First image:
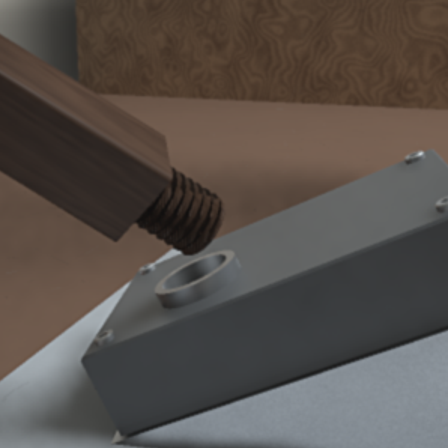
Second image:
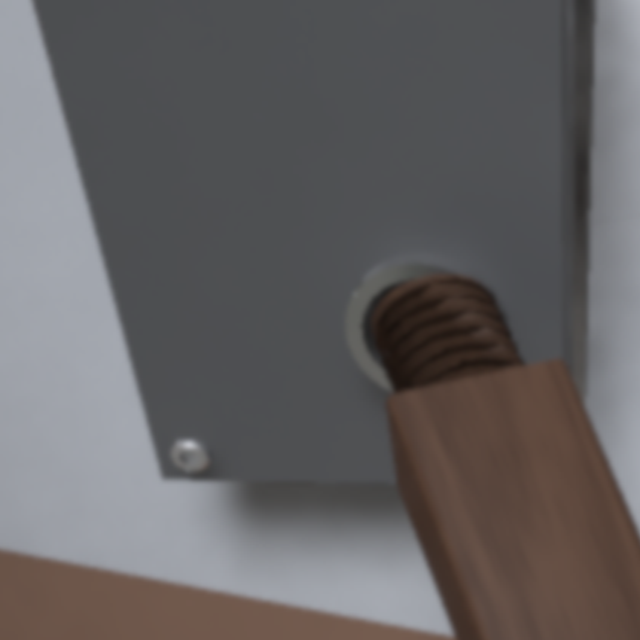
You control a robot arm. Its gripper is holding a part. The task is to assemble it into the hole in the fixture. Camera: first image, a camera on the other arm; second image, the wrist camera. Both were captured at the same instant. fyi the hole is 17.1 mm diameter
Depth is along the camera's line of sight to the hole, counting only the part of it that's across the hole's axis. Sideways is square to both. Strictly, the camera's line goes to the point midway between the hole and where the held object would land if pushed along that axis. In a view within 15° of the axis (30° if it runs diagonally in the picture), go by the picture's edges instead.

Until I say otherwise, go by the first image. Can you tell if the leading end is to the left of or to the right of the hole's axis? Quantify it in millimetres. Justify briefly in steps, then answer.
Leading end at (204, 227), hole at (194, 271)
Gap along the axis ≈ 9.7 mm
Pushed straight in, it lands at (221, 263)
Its miss has a component of 28.4 px to the right
Scale that way ≈ 4.22 px/mm
Offset = 28.4 / 4.22 = 6.7 mm
Answer: 6.7 mm right
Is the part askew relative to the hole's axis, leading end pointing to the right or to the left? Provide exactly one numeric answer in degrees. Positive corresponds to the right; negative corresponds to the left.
29
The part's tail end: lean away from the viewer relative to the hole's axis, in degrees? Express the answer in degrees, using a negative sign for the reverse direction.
-18
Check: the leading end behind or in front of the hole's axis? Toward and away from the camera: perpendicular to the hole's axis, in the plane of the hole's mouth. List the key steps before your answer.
The first image: leading end at (204, 227), hole at (194, 271)
The second image: leading end at (434, 315), hole at (427, 336)
Let g be the gap along the axis, d the offset away from the first image's camera, and s the offset to the right in the first image
s ≈ 6.7 mm
In the first image it looks 8.1 mm out along the axis: 0.97 g + 0.25 d = 8.1
In the second image it looks -0.2 mm across the axis (right is positive): -0.79 d - 0.61 s = -0.2
Solving: g = 9.6 mm, d = -4.9 mm
Answer: In front
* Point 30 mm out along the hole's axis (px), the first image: (138, 160)
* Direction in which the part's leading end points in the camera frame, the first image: [0.80, 0.48, 0.37]
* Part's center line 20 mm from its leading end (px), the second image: (484, 437)
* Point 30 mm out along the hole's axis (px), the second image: (380, 450)
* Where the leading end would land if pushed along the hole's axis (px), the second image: (446, 285)
